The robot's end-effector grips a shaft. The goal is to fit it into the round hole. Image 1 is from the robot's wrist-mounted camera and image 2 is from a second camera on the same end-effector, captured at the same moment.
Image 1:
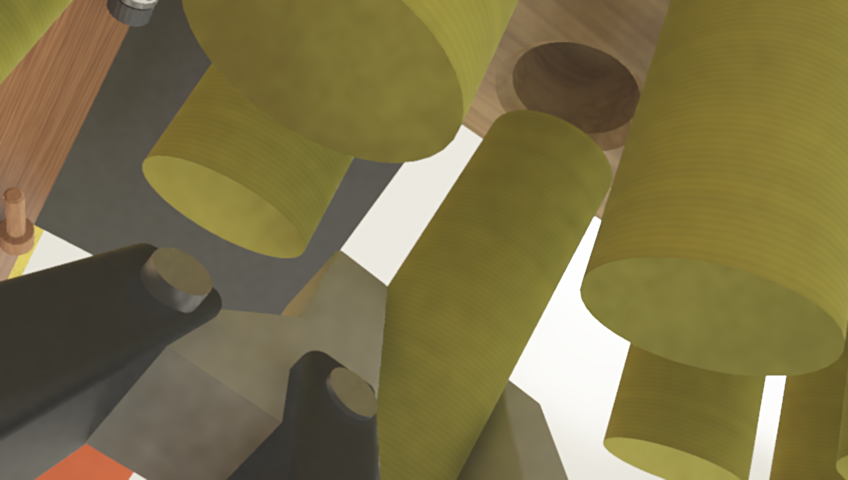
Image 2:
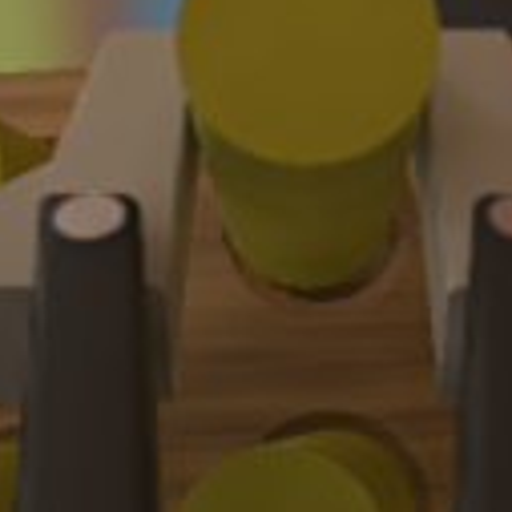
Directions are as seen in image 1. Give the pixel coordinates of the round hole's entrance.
(570, 101)
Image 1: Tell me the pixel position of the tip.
(548, 158)
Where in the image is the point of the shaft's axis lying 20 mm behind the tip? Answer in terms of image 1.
(481, 273)
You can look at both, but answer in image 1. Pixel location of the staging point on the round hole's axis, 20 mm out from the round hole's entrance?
(527, 214)
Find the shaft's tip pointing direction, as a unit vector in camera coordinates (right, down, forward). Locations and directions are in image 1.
[0.50, -0.78, 0.37]
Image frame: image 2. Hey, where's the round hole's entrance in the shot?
(319, 219)
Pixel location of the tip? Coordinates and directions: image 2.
(306, 203)
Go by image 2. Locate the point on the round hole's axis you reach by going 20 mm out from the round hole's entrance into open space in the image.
(297, 195)
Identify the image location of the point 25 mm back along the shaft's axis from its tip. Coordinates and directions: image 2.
(306, 146)
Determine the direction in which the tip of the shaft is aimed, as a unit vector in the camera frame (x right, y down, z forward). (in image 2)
[0.00, 0.26, 0.96]
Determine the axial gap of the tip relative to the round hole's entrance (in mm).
10.2
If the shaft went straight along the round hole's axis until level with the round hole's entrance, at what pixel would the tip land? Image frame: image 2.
(317, 215)
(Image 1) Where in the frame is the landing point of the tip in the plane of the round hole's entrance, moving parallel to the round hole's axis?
(569, 103)
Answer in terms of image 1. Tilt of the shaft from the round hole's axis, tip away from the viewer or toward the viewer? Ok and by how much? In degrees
1° toward
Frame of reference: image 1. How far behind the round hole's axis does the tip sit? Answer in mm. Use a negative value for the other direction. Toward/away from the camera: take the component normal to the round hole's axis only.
+0.5
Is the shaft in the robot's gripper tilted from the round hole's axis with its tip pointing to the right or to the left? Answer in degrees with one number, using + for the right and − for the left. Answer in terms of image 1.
+8
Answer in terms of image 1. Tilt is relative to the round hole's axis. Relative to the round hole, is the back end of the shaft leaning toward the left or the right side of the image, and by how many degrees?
Toward the left side, 8 degrees
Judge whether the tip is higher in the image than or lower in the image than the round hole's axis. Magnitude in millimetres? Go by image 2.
0.5 mm higher
